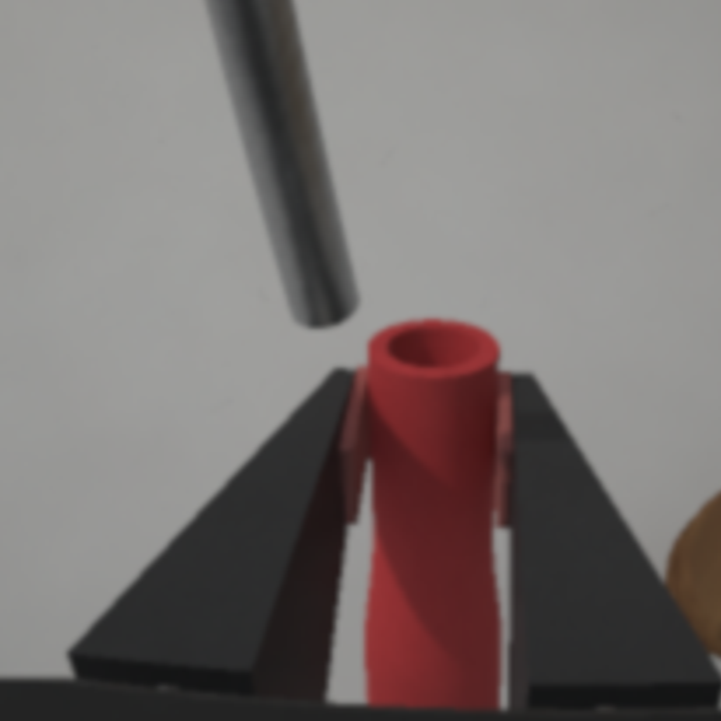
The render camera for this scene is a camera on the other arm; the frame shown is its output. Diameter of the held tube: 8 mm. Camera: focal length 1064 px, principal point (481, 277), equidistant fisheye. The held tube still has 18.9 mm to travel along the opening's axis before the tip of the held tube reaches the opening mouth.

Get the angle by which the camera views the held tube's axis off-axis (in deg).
49

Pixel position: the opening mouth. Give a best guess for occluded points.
(433, 346)

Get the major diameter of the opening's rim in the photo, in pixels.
94

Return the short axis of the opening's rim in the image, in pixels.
41

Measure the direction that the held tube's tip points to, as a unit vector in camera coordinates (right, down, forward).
[0.10, 0.75, 0.66]

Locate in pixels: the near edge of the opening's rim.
(435, 368)

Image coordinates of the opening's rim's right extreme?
(480, 345)

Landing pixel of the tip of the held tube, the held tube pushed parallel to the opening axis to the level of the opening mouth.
(331, 449)

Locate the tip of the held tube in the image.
(324, 304)

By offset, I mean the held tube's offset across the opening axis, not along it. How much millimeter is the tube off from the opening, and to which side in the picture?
13.6 mm to the left

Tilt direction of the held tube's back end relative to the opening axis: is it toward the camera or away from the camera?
toward

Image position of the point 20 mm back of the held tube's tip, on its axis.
(287, 157)

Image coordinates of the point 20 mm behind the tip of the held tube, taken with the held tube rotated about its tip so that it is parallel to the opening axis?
(319, 129)

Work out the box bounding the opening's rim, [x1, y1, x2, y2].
[386, 326, 480, 367]

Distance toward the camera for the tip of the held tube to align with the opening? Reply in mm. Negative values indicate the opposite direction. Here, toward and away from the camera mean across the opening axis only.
-27.5
